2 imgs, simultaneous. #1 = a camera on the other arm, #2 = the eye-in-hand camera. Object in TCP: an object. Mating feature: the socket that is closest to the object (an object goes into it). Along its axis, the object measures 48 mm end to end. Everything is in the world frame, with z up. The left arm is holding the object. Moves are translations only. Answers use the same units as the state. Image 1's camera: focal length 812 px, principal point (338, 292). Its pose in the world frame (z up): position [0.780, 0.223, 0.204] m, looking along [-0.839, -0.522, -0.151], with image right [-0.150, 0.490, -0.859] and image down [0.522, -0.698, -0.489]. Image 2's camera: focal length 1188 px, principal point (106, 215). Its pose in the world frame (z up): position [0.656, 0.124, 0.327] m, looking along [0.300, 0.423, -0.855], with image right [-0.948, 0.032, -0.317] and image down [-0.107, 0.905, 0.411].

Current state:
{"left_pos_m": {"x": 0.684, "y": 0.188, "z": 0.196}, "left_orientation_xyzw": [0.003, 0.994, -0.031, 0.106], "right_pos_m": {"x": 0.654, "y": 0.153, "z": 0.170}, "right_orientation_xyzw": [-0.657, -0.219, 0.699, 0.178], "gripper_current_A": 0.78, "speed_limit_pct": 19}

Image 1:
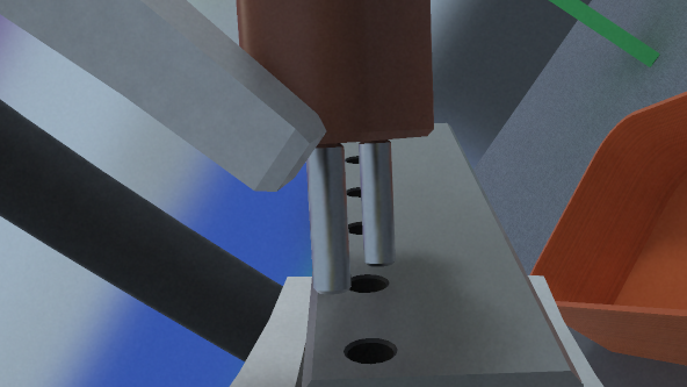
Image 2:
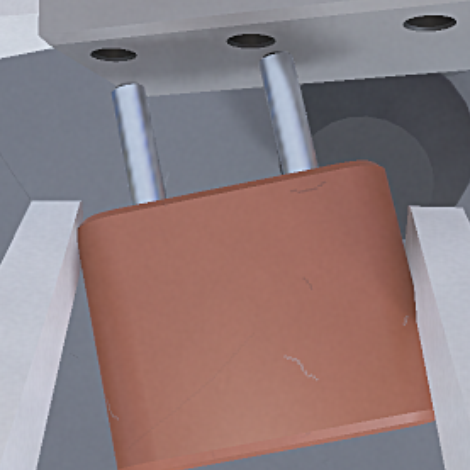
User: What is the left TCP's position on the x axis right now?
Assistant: 0.684 m
